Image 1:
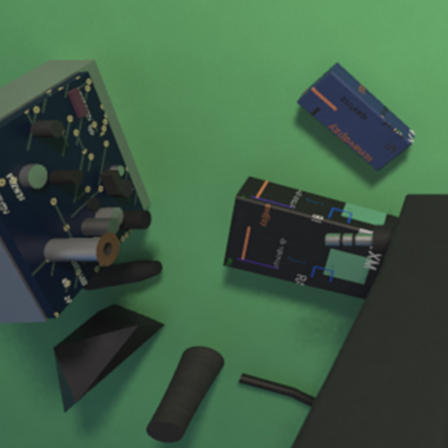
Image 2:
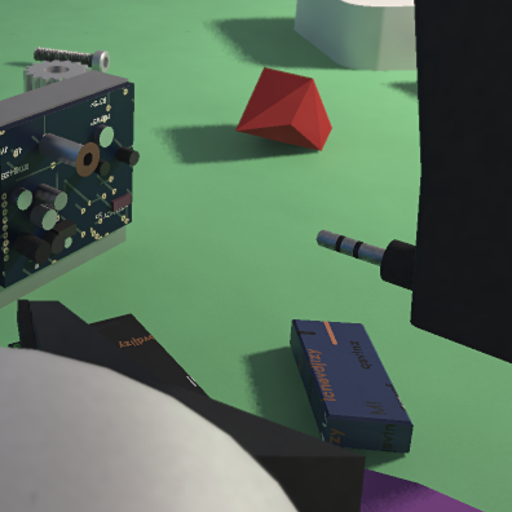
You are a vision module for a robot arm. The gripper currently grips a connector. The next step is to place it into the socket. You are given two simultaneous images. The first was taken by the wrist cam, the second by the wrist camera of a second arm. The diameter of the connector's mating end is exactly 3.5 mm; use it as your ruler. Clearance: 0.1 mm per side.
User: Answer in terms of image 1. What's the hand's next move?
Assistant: Shift the connector 1 mm toward the bottom of the picture and 2 mm away from the viewer. Then guide it straight in.
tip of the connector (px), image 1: [326, 239]
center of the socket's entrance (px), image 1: [107, 248]
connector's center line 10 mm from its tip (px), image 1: [361, 239]
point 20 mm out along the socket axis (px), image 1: [180, 247]
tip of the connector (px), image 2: [319, 236]
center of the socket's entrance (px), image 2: [87, 159]
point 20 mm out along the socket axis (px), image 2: [149, 182]
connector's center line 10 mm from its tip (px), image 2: [368, 253]
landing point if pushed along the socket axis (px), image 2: [93, 154]
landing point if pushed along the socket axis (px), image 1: [103, 244]
